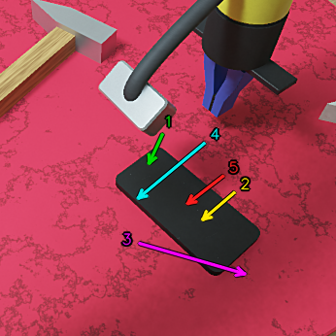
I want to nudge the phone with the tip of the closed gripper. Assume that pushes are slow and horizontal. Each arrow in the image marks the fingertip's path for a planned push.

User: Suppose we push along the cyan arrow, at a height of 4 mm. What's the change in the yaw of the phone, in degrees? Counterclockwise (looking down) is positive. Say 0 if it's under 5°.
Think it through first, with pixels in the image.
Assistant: The push goes from (204, 143) to (138, 197).
In the image, it goes mostly left.
The center of mass is at (184, 206).
The push's line passes above the center of mass.
Pushing left, above the center of mass, turns it counterclockwise.
Answer: 45
